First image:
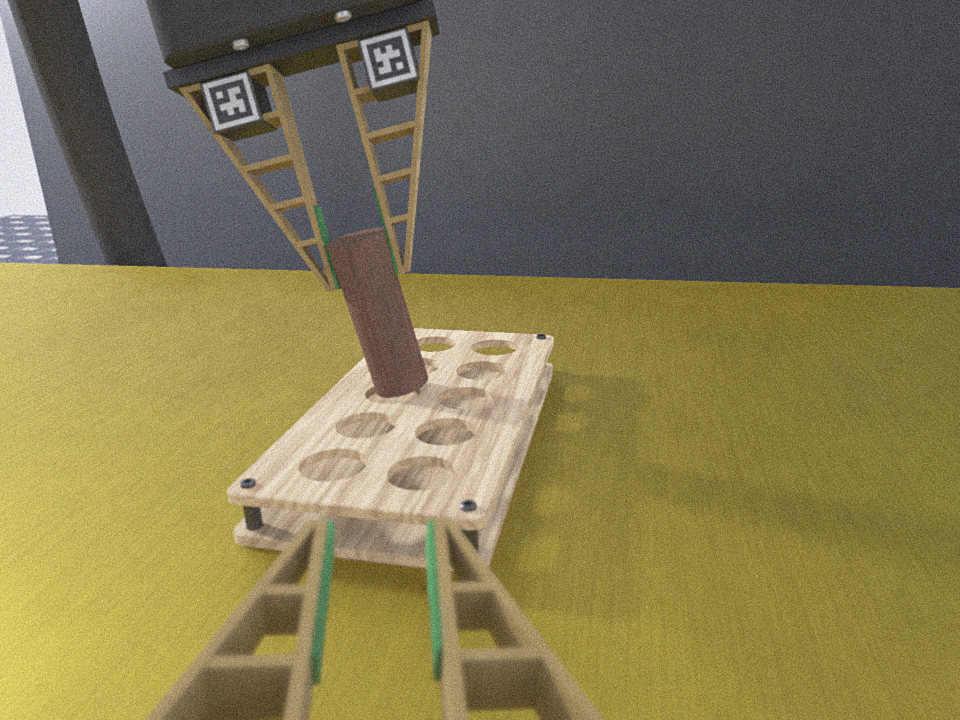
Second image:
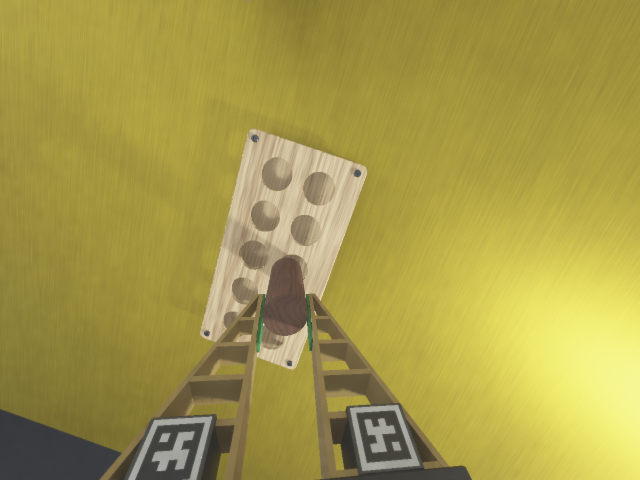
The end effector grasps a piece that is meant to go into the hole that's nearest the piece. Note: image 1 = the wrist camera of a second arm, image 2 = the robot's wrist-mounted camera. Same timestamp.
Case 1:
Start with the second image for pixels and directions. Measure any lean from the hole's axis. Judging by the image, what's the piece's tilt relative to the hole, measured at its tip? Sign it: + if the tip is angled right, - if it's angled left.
-13°

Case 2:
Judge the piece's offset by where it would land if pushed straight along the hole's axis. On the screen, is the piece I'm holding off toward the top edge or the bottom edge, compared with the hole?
bottom

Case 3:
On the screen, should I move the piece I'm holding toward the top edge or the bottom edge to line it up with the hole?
top
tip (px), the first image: (402, 384)
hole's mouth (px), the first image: (392, 392)
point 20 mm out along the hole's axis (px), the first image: (389, 342)
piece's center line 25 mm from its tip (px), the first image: (383, 324)
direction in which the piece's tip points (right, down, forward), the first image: [0.24, 0.89, 0.38]
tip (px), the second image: (286, 272)
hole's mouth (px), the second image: (292, 269)
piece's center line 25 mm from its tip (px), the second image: (286, 286)
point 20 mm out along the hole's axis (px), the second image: (285, 280)
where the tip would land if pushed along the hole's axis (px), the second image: (287, 270)
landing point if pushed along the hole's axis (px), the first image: (402, 390)
